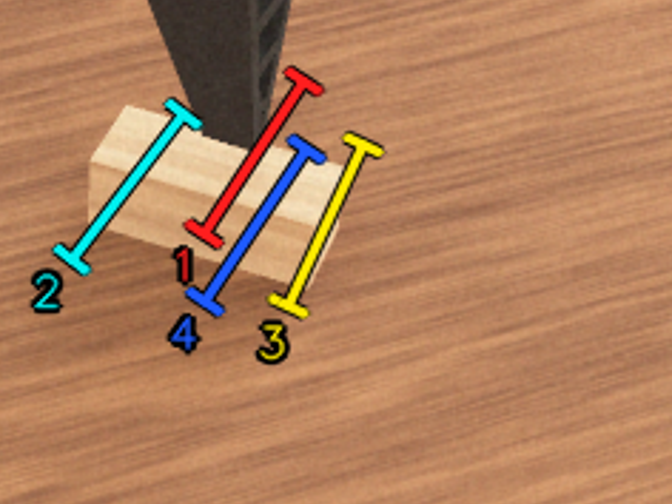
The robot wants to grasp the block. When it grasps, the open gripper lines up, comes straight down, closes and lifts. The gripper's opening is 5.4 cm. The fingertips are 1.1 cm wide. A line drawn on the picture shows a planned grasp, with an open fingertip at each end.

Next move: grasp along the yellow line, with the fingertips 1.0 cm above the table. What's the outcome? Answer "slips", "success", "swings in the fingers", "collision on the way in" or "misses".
success
